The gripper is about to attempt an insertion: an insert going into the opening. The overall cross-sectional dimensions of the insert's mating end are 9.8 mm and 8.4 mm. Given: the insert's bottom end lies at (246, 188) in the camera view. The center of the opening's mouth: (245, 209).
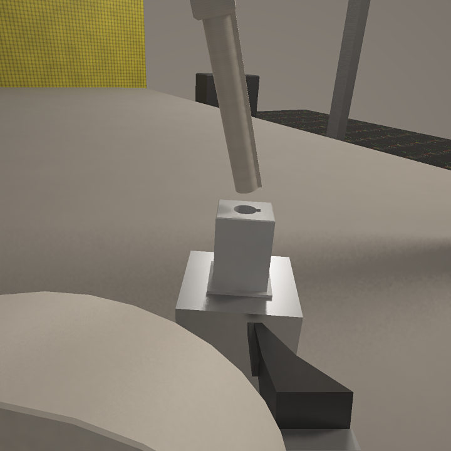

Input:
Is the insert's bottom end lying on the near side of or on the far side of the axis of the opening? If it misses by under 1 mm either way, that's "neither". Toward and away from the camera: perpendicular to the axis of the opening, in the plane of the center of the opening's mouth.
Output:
far side

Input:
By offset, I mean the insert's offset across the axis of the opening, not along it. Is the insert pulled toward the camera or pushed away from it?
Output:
pushed

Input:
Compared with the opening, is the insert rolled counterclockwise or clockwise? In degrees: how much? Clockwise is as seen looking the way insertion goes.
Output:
0 degrees

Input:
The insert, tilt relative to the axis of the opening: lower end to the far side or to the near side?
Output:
far side

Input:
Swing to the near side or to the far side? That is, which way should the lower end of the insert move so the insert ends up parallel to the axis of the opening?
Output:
near side

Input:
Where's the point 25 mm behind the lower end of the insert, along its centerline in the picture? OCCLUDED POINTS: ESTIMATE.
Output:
(234, 121)

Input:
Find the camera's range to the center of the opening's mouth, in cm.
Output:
13.6 cm

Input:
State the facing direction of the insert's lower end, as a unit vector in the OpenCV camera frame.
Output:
[0.19, 0.83, 0.52]

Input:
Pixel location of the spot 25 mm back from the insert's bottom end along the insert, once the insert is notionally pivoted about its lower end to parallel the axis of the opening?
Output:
(252, 117)

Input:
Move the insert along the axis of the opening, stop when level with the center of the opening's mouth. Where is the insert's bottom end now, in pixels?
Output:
(245, 207)

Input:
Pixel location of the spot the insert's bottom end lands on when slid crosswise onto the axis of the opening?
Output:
(246, 190)
